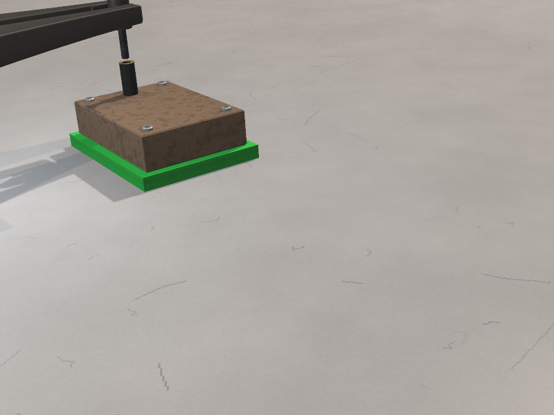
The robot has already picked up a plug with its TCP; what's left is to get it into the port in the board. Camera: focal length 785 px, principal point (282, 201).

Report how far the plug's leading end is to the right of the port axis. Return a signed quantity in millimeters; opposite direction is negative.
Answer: -0.2
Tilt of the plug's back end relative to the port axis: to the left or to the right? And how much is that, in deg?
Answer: 0°
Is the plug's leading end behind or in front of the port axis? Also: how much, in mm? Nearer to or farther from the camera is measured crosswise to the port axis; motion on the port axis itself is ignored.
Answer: 0.1 mm in front
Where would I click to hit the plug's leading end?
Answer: (125, 58)
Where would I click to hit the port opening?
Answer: (126, 62)
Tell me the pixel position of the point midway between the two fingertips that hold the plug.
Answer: (126, 11)
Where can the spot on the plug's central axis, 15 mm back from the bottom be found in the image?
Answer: (121, 25)
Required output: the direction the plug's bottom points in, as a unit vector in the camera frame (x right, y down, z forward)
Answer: [0.05, 0.91, 0.41]
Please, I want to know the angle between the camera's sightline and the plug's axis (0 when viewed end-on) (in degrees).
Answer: 77
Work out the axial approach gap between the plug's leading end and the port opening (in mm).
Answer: 1.7
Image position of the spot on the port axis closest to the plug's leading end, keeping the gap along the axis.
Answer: (126, 58)
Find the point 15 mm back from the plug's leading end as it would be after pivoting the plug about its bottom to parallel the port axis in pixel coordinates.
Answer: (121, 25)
